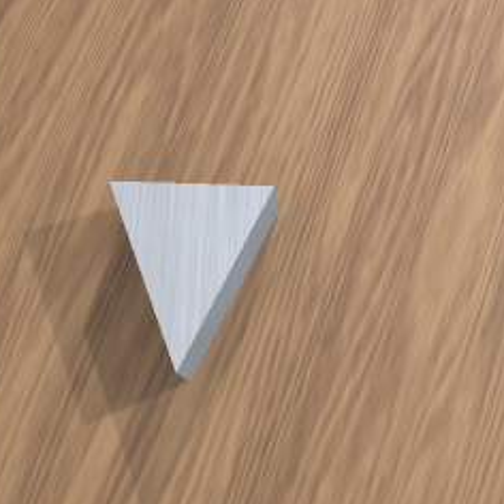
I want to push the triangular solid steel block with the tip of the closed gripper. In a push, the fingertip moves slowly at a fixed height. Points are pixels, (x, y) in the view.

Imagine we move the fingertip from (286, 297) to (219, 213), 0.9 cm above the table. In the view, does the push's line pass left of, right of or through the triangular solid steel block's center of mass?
Right of it

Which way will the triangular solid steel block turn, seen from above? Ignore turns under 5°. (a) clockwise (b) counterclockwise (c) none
b
